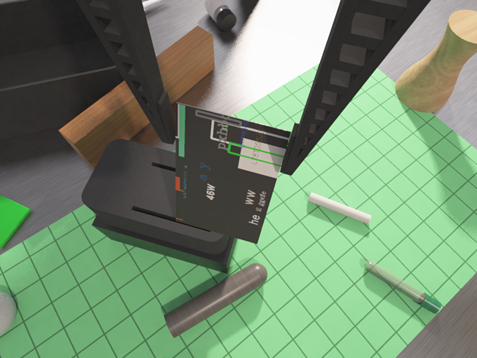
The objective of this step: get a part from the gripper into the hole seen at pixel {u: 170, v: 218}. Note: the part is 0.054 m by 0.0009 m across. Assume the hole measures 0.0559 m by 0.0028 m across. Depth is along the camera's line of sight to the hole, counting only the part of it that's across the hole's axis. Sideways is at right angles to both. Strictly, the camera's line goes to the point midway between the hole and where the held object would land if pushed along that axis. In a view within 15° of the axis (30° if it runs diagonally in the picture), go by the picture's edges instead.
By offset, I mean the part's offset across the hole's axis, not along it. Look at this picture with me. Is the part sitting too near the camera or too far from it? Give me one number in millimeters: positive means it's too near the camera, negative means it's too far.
+22 mm
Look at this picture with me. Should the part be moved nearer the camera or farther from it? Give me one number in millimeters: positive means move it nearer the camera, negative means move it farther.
-22 mm
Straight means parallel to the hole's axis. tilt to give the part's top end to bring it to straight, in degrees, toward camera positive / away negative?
+17°
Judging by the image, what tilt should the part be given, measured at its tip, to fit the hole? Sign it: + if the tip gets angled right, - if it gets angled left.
14°
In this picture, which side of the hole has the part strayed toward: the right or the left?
It has strayed toward the right.
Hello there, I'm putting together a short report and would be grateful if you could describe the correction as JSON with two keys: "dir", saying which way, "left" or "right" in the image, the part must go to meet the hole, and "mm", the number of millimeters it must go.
{"dir": "left", "mm": 24}
